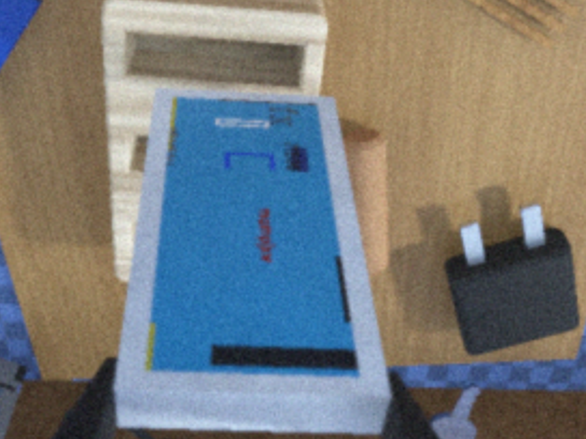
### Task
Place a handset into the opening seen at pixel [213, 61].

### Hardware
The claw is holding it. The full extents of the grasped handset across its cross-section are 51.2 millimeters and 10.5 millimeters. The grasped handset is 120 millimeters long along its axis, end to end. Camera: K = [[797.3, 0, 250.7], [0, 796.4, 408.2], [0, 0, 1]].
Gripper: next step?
Swing the handset's rear end 4.8 degrees toward the camera, pivoting on its tip. Shift the handset 10.0 mm left and 6.7 mm toward the camera. Then guide it straight in.
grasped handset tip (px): [244, 109]
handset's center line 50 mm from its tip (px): [246, 206]
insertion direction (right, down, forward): [0.01, -0.67, 0.74]
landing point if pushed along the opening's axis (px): [245, 86]
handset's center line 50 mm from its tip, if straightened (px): [241, 190]
